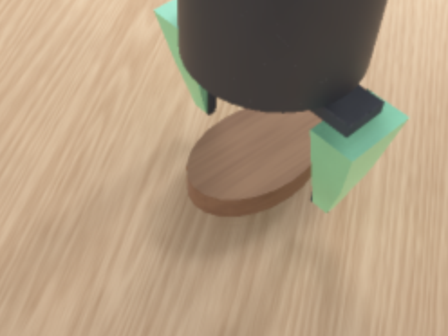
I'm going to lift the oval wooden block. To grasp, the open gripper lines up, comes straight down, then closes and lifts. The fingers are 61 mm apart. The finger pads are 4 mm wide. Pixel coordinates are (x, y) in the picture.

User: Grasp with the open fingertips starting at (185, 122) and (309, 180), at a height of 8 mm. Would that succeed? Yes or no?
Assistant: Yes
